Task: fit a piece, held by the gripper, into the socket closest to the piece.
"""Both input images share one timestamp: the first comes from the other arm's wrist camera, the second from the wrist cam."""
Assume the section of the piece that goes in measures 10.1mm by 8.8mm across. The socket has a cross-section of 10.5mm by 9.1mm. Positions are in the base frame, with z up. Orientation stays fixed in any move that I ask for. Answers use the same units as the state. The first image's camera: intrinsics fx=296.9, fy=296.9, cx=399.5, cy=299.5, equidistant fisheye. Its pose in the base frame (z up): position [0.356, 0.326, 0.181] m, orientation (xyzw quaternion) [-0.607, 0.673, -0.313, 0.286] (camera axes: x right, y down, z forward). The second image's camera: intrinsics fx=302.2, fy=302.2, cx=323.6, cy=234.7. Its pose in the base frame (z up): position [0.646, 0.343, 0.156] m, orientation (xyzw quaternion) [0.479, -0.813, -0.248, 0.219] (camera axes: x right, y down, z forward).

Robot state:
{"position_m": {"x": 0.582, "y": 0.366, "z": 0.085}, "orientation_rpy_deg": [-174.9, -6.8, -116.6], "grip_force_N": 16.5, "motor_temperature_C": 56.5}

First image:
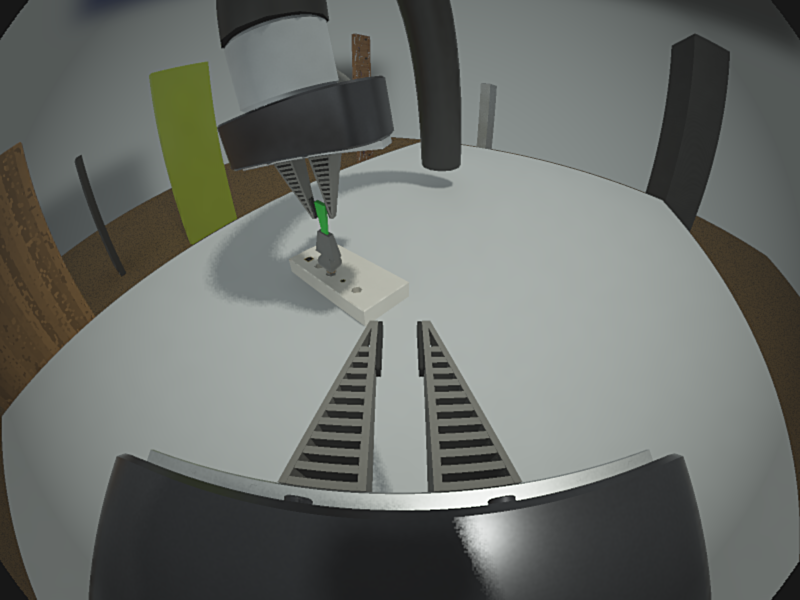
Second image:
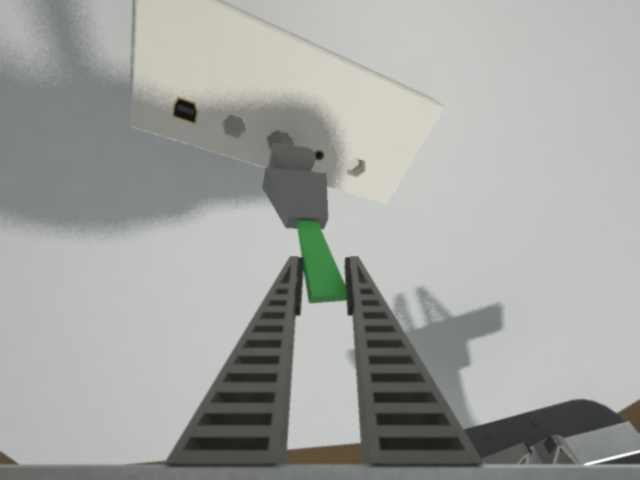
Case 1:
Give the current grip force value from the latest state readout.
16.5 N
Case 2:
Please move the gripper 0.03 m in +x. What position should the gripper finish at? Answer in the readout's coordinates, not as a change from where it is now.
{"x": 0.612, "y": 0.366, "z": 0.085}
